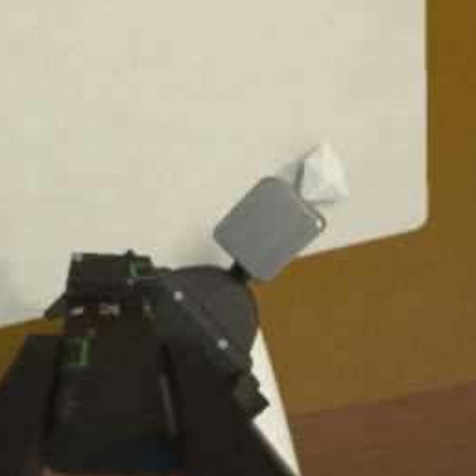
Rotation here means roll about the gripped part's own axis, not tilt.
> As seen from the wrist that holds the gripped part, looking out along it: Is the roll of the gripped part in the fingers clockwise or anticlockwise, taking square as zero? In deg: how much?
3° clockwise

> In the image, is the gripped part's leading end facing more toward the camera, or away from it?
Away

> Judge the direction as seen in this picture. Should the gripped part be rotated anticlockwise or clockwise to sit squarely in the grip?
Anticlockwise

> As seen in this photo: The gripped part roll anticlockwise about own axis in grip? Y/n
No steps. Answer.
No

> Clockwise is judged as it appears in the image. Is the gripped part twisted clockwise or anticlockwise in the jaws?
Clockwise
